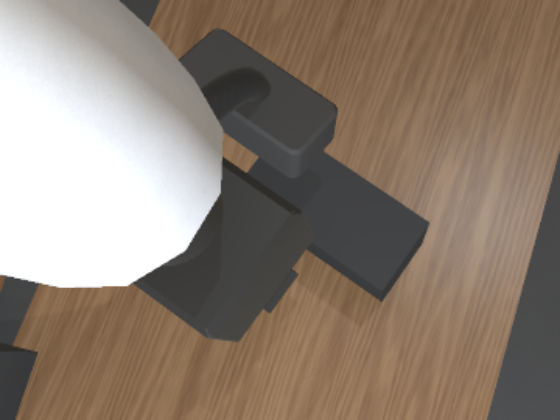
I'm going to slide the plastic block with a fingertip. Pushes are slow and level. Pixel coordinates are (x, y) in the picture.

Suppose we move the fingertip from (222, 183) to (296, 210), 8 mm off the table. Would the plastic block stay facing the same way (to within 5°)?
Yes.
